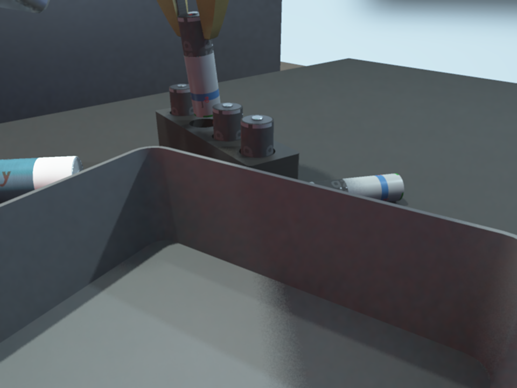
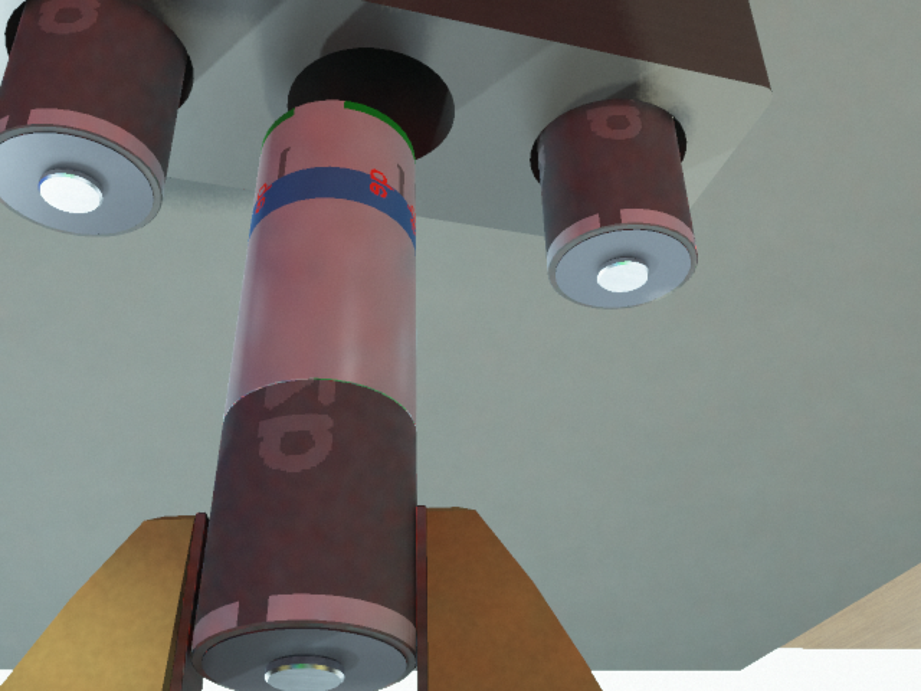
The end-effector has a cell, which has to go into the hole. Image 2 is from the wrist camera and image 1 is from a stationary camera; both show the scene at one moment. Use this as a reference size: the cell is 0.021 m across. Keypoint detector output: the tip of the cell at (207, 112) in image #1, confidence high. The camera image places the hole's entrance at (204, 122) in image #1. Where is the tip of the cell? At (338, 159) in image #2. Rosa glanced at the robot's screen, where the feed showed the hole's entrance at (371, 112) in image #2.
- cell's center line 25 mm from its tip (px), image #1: (202, 80)
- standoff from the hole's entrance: 9 mm
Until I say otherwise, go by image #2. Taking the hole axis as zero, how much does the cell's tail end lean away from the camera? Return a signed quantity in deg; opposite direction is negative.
-7
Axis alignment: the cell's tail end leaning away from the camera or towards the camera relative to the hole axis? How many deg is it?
7 degrees towards
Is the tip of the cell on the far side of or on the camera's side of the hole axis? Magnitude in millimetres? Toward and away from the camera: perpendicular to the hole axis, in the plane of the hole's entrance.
1 mm to the far side
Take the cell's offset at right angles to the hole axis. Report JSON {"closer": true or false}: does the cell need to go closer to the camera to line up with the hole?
{"closer": true}
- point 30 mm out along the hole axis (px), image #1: (202, 83)
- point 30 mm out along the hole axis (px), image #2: (365, 287)
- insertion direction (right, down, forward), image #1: [0.00, 0.89, 0.45]
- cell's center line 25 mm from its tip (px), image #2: (329, 298)
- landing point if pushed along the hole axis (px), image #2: (341, 113)
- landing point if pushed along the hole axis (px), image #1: (208, 123)
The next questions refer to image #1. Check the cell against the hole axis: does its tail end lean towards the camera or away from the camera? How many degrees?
4 degrees towards
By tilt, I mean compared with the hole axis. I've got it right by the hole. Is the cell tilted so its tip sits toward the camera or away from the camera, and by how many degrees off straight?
Tip away from the camera, 4°
